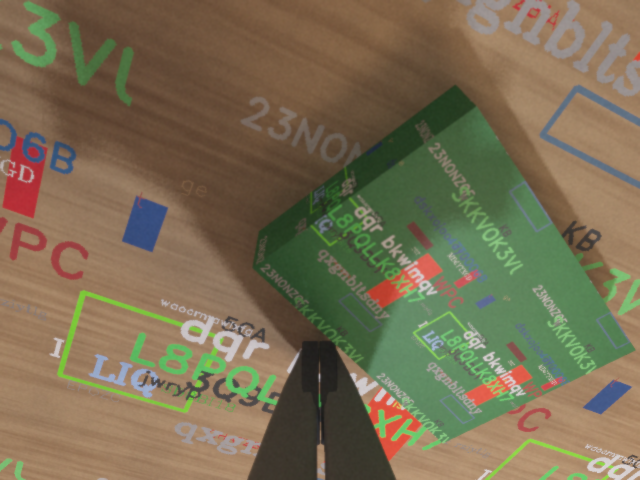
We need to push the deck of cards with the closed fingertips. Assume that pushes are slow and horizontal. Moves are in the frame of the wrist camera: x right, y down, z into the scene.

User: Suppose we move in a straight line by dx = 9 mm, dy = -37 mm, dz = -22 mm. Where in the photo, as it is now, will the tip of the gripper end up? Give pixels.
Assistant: (349, 251)

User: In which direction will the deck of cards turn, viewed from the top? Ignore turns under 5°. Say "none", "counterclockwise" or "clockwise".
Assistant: clockwise

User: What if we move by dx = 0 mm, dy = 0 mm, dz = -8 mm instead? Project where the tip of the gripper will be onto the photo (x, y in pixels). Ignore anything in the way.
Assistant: (319, 367)

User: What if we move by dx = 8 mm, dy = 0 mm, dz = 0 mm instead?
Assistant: (342, 360)
